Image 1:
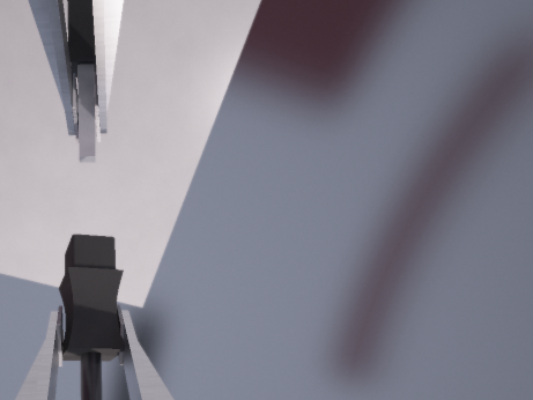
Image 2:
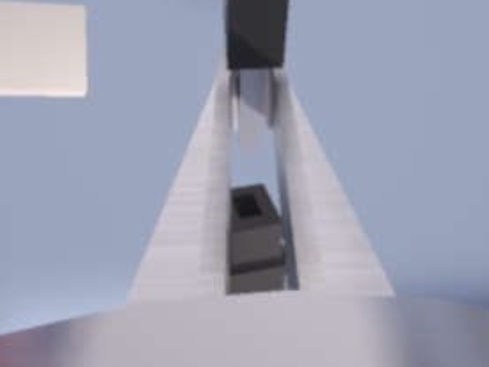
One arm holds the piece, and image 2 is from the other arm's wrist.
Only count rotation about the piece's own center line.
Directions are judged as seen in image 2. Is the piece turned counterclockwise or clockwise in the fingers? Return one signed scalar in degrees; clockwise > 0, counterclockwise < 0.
-11

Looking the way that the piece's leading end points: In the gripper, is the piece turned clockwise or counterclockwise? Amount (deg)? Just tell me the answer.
clockwise, 11°

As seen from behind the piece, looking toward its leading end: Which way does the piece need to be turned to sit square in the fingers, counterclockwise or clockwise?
counterclockwise
